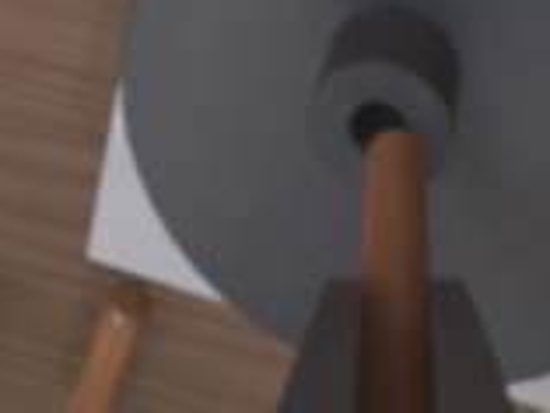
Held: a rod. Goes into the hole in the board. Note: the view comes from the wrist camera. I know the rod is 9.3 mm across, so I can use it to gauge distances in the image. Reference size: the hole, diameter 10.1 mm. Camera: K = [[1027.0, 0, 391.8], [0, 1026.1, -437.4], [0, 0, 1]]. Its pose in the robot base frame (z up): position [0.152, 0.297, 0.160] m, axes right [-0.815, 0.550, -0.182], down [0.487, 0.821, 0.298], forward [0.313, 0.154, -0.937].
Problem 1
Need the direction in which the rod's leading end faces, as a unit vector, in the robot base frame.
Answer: [0.19, -0.03, -0.98]
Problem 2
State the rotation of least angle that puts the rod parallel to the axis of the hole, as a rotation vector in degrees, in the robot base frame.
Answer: [8, 5, 1]
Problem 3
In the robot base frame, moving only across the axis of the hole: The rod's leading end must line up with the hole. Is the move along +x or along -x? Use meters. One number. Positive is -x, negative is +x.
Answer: -0.0029
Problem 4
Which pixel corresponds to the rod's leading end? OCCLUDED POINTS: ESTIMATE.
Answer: [396, 147]
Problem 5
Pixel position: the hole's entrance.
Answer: [378, 131]
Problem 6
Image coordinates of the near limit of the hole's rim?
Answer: [384, 104]
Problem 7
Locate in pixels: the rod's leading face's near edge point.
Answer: [400, 130]
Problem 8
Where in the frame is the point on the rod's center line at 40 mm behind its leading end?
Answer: [396, 402]
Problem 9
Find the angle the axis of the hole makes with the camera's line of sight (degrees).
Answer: 39 degrees
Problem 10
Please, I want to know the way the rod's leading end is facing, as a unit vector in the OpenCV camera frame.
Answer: [0.01, -0.23, 0.97]
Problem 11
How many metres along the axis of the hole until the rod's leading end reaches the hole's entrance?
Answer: 0.0032 m
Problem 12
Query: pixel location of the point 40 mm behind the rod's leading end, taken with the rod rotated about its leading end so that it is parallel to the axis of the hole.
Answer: [348, 378]
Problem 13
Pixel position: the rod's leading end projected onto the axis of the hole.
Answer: [375, 145]
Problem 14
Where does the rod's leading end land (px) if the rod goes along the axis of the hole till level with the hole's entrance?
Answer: [399, 133]
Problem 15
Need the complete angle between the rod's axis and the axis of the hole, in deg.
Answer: 9 degrees
